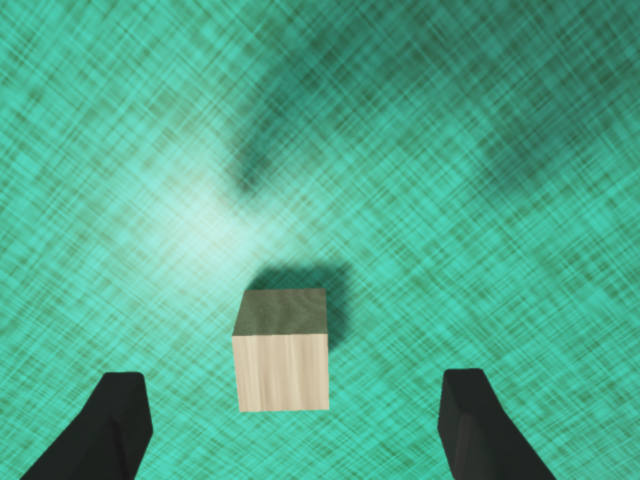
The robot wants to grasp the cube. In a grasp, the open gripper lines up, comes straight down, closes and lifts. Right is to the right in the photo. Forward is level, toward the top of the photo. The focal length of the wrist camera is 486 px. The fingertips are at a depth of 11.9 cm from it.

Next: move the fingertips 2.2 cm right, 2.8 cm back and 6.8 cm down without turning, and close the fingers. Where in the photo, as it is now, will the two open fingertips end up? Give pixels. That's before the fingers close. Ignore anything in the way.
(268, 341) and (447, 339)

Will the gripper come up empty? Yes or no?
Yes

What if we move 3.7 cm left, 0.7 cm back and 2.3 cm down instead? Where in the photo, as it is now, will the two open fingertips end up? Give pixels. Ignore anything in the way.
(50, 368) and (292, 366)

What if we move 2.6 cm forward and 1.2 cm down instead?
(150, 287) and (437, 284)

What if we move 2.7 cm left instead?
(38, 404) and (330, 400)
